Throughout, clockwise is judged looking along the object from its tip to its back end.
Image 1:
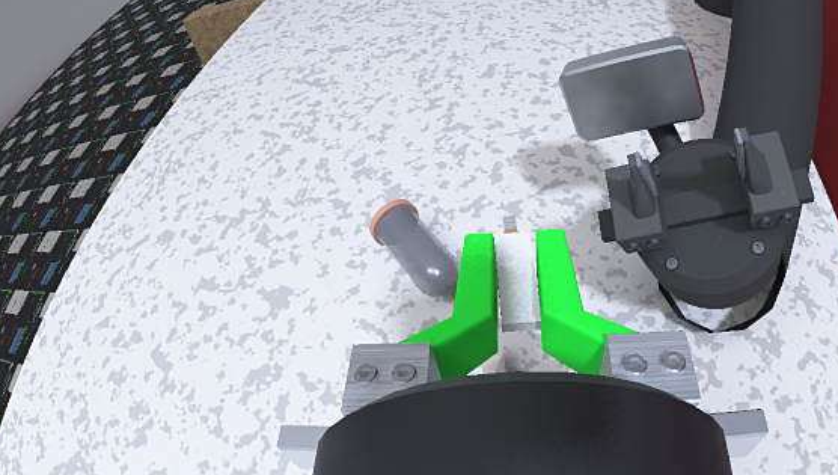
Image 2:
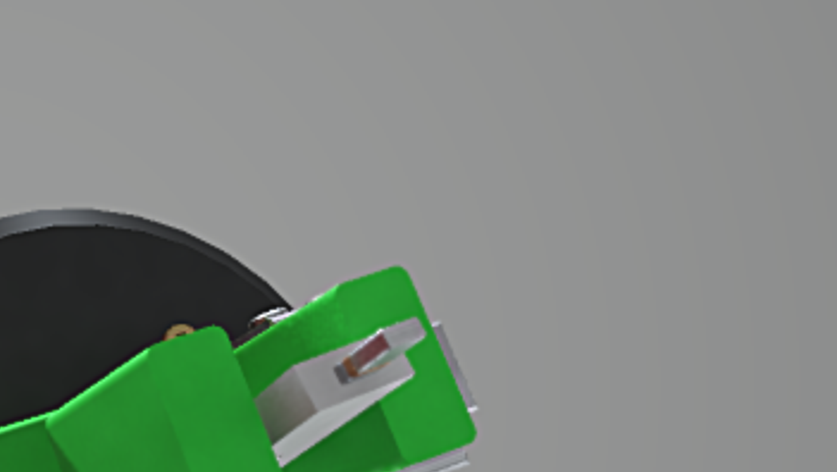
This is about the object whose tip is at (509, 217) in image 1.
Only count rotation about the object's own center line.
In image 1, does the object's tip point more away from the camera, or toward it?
Away
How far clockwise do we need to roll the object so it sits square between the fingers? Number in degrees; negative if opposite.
2.2
